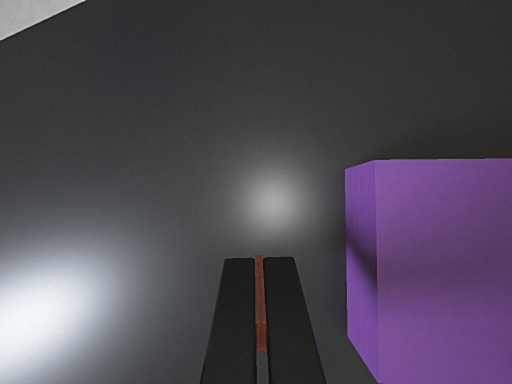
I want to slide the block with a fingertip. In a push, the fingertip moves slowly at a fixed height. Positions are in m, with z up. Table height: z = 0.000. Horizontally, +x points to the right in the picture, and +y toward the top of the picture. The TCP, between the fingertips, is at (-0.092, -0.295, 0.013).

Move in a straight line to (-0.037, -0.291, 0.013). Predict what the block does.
It slides along with almost no turn.

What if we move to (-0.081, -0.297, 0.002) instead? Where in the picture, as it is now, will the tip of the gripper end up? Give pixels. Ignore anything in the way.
(282, 265)

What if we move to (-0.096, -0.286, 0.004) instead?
(249, 239)
